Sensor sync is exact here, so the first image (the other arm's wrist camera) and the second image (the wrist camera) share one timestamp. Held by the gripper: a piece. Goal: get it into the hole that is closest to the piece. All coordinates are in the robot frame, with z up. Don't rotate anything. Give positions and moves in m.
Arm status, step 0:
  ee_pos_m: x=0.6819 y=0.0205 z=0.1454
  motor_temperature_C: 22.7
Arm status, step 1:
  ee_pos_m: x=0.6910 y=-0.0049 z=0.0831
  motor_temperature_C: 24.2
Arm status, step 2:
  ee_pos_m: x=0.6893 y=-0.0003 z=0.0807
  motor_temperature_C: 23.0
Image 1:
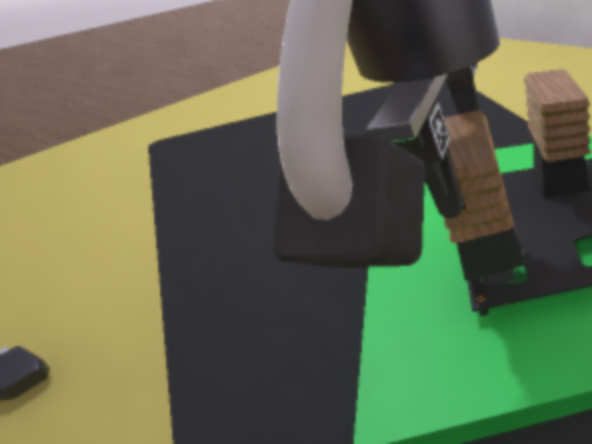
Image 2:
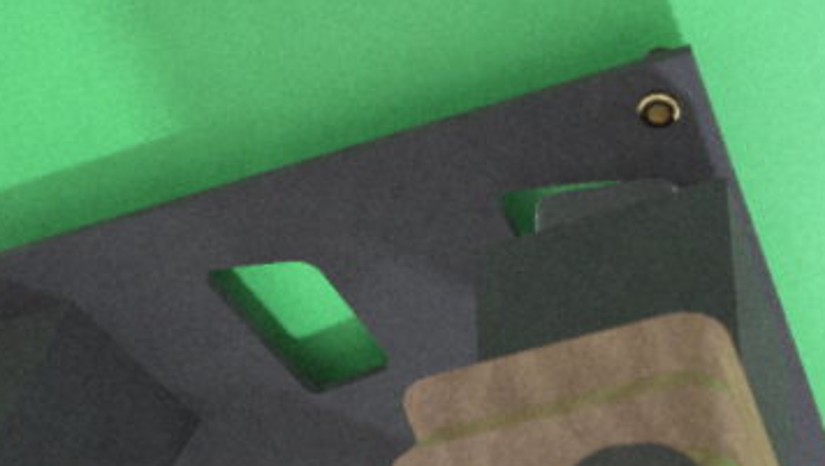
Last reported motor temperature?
23.0 C

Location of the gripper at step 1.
x=0.6910 y=-0.0049 z=0.0831

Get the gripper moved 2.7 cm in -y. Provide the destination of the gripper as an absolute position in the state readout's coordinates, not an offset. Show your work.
Now at x=0.6893 y=-0.0003 z=0.0807
Move by x=0.0000 y=-0.0270 z=0.0000
x: 0.6893 + 0.0000 = 0.6893
y: -0.0003 - 0.0270 = -0.0273
z: 0.0807 + 0.0000 = 0.0807
Final answer: x=0.6893 y=-0.0273 z=0.0807
